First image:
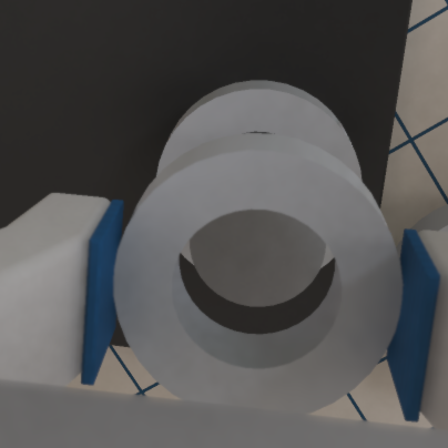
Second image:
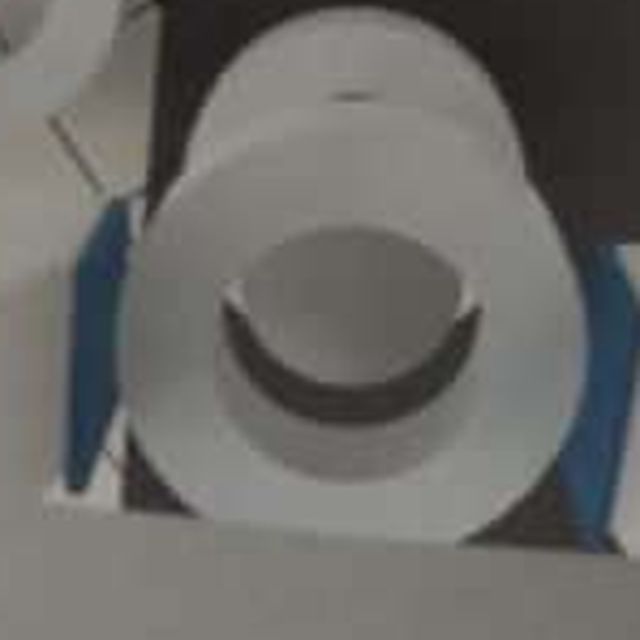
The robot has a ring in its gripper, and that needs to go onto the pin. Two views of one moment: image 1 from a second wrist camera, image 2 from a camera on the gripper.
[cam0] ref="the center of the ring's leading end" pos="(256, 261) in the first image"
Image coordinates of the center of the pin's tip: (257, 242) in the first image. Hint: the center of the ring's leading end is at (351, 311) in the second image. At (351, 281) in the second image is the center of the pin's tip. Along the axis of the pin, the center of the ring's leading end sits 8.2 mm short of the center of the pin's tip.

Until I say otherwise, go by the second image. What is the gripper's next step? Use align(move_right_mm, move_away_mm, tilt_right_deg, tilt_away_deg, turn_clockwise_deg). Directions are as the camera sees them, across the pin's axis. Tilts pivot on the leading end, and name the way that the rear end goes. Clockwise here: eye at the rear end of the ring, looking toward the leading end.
align(-0.1, 0.1, 0, 0, 0)
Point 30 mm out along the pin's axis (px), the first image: (256, 323)
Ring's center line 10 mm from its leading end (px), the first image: (256, 287)
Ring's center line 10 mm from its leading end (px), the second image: (350, 354)
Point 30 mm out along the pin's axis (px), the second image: (348, 415)
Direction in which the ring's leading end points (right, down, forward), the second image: [0.08, -0.21, 0.97]
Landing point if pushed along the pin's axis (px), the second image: (352, 280)
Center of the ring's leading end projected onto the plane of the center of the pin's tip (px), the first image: (256, 243)
